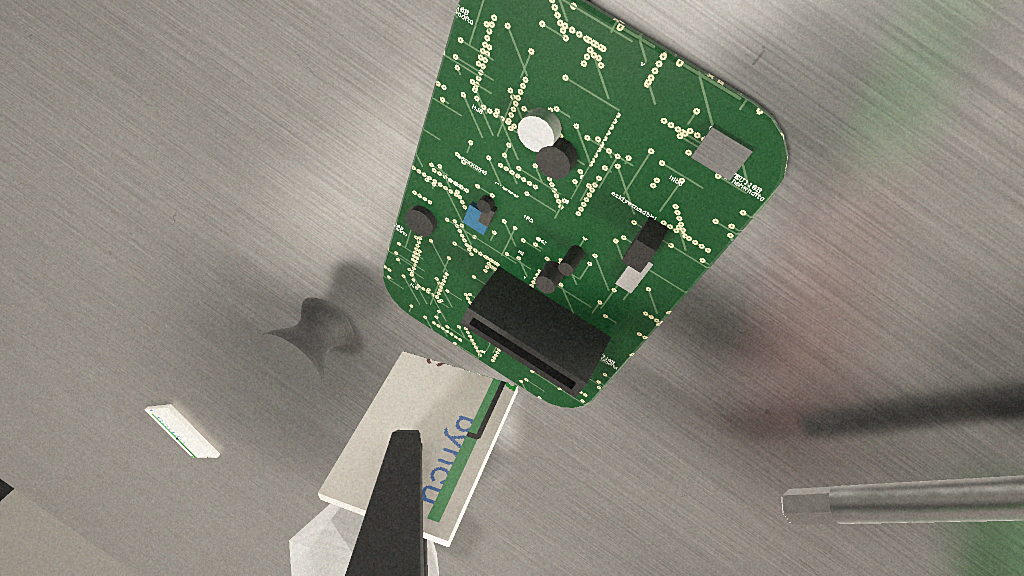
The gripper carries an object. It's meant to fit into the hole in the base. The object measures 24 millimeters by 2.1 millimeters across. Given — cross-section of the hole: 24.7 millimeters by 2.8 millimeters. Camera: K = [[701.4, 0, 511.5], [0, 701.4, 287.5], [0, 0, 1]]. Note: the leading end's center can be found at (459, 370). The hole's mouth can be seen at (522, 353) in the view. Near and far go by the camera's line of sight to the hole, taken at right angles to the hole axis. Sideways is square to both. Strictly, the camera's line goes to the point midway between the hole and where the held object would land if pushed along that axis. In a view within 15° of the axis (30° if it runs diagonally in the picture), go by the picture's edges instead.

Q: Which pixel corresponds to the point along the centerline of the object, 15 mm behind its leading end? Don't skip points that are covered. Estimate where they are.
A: (426, 434)
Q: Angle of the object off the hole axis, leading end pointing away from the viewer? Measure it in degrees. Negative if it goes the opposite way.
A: -2
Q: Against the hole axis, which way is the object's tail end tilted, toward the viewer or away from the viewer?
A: away
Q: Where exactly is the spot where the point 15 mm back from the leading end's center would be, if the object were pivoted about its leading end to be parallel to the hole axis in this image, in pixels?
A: (418, 428)
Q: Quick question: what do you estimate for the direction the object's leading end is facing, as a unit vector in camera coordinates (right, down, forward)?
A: [0.35, -0.70, 0.63]
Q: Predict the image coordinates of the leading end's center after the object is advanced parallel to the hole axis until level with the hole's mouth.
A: (486, 332)
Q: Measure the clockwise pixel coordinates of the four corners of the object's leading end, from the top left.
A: (403, 350), (517, 384), (517, 391), (404, 357)
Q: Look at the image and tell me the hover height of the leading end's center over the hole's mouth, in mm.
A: 11.1 mm
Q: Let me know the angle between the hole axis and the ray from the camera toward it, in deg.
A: 53°
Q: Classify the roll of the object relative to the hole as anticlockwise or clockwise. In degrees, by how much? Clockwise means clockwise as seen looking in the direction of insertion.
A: anticlockwise, 20°
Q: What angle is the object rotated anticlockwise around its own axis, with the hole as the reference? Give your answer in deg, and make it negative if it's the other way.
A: 20
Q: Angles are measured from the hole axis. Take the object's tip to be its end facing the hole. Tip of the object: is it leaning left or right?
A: Left.
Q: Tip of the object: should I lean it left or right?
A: Right.
